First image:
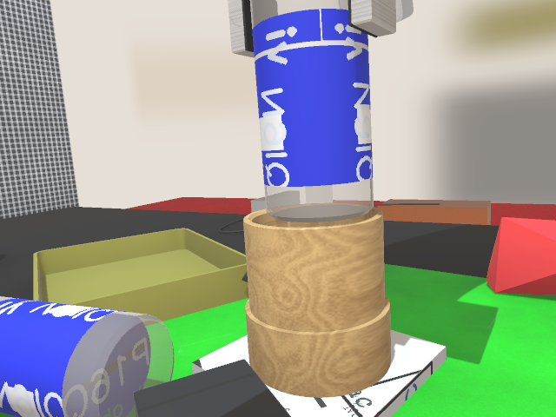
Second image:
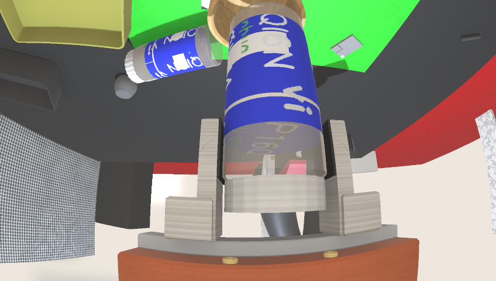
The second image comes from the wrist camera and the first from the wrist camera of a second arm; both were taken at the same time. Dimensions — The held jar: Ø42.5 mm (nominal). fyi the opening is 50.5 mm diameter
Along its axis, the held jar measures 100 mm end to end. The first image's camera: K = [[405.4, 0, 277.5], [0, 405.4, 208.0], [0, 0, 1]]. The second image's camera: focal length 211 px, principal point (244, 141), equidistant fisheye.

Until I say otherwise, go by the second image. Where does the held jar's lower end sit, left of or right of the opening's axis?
Right
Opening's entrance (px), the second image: (256, 22)
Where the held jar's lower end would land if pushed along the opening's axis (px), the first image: (319, 216)
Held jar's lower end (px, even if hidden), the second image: (266, 28)
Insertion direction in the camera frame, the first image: [0.06, 0.99, 0.16]
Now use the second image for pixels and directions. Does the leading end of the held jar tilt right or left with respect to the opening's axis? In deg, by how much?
0°
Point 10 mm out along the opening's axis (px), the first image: (310, 189)
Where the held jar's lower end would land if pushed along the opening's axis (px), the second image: (266, 27)
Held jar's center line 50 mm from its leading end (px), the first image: (312, 83)
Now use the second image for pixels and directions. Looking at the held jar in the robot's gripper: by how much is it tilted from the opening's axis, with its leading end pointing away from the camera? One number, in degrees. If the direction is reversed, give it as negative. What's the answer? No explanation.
0
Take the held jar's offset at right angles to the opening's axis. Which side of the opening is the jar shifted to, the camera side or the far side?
The far side, 4 mm.
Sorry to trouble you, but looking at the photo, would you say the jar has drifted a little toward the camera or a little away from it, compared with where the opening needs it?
away
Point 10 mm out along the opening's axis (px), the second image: (257, 33)
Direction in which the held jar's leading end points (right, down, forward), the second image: [0.01, -0.95, 0.32]
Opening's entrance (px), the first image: (311, 213)
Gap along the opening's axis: 1 mm
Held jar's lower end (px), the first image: (319, 212)
